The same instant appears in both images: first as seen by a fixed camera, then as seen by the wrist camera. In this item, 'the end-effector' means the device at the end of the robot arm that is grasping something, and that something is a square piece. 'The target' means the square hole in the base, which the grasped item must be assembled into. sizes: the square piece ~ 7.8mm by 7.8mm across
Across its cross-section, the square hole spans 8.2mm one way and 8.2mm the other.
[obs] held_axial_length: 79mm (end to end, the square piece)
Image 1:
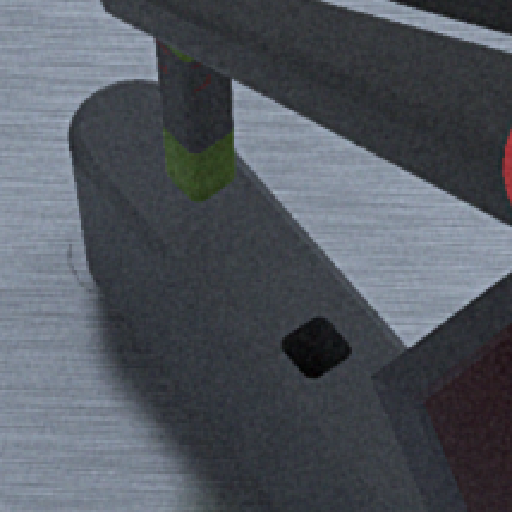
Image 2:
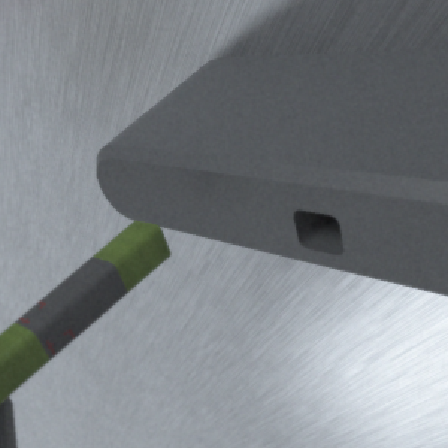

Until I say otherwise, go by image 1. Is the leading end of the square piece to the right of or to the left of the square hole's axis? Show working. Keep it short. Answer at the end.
Tip at x=201, y=174, square hole at x=316, y=347
Gap along the axis ≈ 10.3 mm
Pushed straight in, it lands at x=203, y=214
Its miss has a component of 111.7 px to the left
Scale that way ≈ 6.98 px/mm
Offset = 111.7 / 6.98 = 16.0 mm
=> left
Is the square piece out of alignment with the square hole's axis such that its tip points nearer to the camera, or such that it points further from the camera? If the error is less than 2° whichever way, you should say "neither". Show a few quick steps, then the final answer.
If it were straight, the square piece would be seen about 34° from end-on
It's seen about 35° from end-on
Its rear end leans 35 - 34 = 1° further from the camera, so its tip points nearer to the camera
=> neither
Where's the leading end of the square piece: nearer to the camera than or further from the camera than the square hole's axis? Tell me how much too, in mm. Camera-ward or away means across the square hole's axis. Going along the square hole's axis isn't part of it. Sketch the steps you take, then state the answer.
Image 1: tip at x=201, y=174, square hole at x=316, y=347
Image 2: tip at x=153, y=237, square hole at x=318, y=232
Let g be the gap along the axis, d the offset away from image 1's camera, and s the offset to the right in image 1
s ≈ -16.0 mm
In image 1 it looks 23.6 mm out along the axis: 0.48 g + 0.87 d + 0.05 s = 23.6
In image 2 it looks 19.2 mm out along the axis: 0.79 g + 0.06 d - 0.62 s = 19.2
Solving: g = 10.0 mm, d = 22.5 mm
=> 22.5 mm further
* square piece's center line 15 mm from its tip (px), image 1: x=197, y=110
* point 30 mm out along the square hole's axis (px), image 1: x=321, y=234
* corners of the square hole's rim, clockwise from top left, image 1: x=275, y=342, x=321, y=312, x=356, y=352, x=310, y=383
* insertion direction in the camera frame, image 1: [-0.03, 0.43, 0.90]
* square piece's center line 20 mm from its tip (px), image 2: x=78, y=301
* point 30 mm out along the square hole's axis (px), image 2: x=194, y=349
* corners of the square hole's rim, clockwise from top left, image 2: x=291, y=208, x=338, y=216, x=345, y=257, x=299, y=247
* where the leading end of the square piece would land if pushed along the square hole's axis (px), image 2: x=189, y=206
